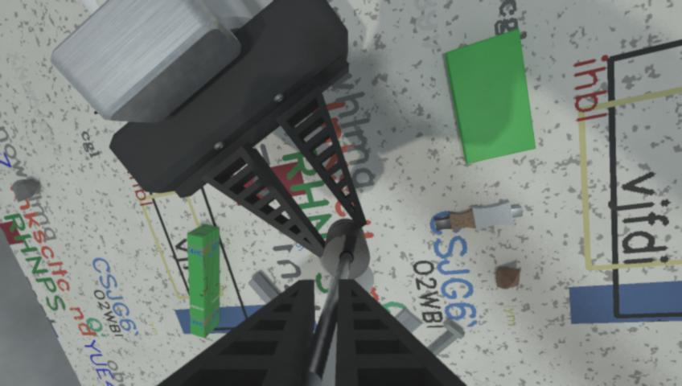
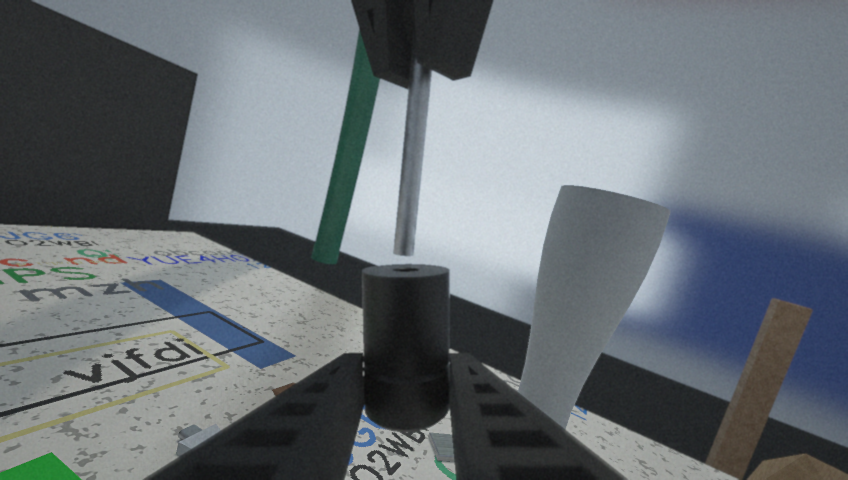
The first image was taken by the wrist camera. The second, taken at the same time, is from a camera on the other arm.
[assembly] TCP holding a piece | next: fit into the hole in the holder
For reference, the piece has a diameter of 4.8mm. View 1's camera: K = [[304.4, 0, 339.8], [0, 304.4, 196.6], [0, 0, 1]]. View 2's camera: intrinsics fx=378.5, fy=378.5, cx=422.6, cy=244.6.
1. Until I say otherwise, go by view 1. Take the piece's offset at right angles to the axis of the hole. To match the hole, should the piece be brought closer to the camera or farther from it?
Farther
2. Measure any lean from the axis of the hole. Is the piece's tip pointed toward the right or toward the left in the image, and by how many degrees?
Toward the right, 7°
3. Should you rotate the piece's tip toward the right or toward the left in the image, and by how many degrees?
Toward the left, 7°
